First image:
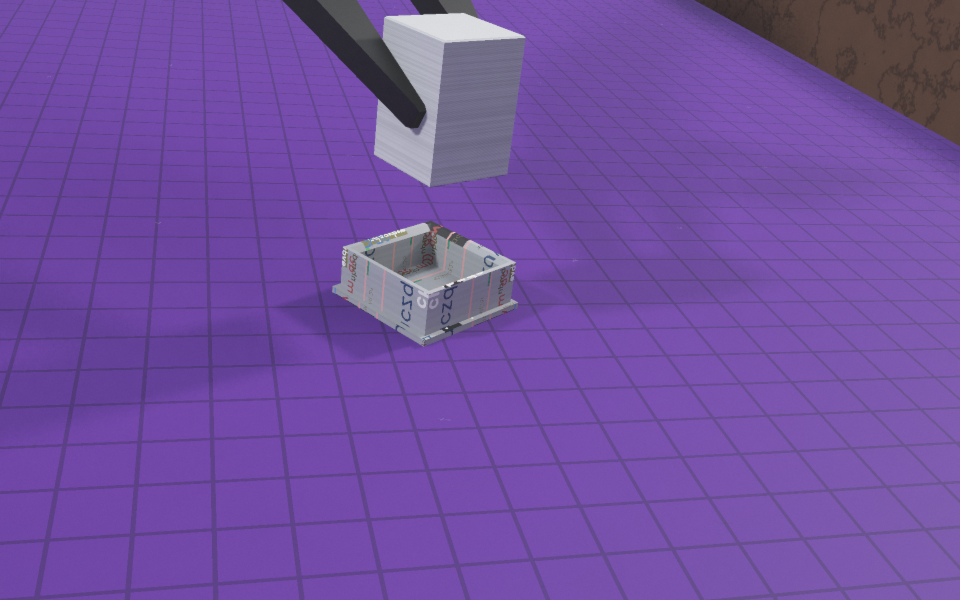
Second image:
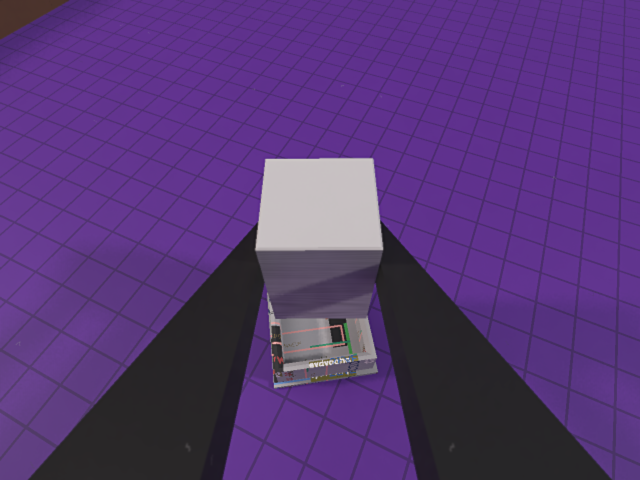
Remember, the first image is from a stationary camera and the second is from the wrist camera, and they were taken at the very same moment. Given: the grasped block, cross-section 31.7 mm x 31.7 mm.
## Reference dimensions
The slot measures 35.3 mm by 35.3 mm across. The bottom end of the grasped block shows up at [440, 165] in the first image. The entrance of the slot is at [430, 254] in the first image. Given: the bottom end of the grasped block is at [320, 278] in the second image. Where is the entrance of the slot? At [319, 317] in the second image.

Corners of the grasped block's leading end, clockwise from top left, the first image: [376, 156], [449, 146], [504, 175], [430, 187]
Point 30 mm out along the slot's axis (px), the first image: [438, 173]
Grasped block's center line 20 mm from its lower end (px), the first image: [446, 107]
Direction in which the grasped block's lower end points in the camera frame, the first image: [-0.12, 0.89, 0.44]
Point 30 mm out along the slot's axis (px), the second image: [318, 286]
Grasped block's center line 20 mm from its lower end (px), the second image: [320, 250]
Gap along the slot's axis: 33 mm
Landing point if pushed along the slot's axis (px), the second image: [320, 314]
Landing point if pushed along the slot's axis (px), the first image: [430, 256]
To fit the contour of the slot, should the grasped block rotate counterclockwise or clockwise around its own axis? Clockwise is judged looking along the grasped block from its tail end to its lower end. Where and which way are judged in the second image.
Counterclockwise
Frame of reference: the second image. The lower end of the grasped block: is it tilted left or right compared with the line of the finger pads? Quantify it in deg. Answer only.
1 deg right
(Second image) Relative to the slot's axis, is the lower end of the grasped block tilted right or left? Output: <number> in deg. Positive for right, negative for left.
1
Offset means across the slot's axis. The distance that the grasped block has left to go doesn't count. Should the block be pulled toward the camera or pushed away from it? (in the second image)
pulled
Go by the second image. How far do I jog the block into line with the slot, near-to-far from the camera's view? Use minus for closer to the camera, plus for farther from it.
-1 mm
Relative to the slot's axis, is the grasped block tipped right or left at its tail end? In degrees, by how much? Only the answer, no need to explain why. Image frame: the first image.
0 deg
